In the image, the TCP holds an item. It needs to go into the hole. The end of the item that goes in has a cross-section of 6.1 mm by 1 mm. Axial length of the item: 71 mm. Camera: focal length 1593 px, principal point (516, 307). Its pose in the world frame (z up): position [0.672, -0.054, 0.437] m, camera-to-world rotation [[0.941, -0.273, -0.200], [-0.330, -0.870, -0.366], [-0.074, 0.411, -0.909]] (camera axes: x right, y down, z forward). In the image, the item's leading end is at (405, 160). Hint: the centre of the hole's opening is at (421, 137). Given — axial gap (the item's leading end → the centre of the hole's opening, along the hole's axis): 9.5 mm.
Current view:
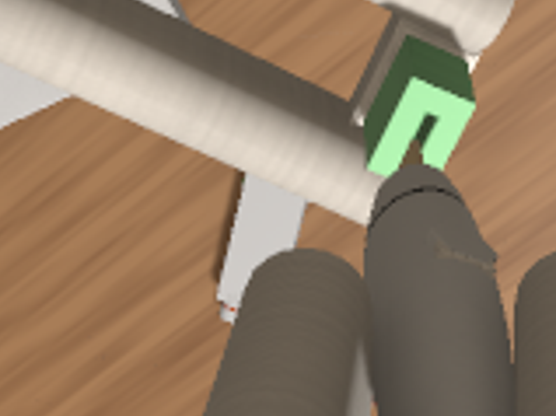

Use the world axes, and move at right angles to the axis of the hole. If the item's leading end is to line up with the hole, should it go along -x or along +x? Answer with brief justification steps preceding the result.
Move right ≈ 2.3 mm, along [0.95, -0.24, -0.17]
Move farther from the camera ≈ 1.5 mm, along [-0.27, -0.96, -0.13]
x: 2.3 × 0.95 + 1.5 × -0.27 = 1.8 mm
Final answer: +x
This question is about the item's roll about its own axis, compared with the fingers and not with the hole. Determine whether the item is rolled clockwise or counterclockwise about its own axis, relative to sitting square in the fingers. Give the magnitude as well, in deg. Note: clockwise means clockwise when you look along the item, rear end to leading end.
26° clockwise
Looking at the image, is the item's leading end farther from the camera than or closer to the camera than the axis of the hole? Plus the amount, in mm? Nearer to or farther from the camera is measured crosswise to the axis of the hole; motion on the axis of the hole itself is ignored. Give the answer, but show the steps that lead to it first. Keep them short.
Leading end at (405, 160), hole at (421, 137)
Gap along the axis ≈ 9.5 mm
Pushed straight in, it lands at (402, 128)
Its miss has a component of 10.5 px closer to the camera
Scale that way ≈ 7.08 px/mm
Offset = 10.5 / 7.08 = 1.5 mm
Final answer: 1.5 mm closer
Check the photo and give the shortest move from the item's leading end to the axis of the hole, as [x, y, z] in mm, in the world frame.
[1.8, -2.0, -0.6]
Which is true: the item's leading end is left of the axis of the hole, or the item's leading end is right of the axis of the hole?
left
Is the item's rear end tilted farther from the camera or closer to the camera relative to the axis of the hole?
closer
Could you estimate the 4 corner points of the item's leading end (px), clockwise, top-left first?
(411, 137), (419, 140), (399, 182), (392, 179)
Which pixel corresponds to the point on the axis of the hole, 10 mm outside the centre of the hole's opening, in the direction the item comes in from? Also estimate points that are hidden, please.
(425, 170)
